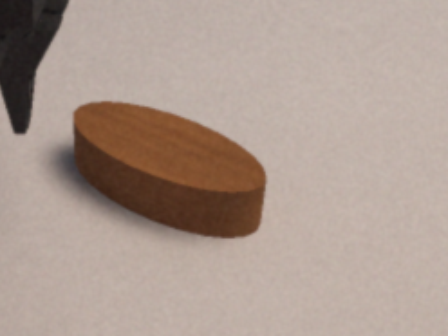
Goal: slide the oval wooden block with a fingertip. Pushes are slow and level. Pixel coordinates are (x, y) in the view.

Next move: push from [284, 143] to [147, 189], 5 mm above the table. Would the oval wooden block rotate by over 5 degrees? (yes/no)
yes
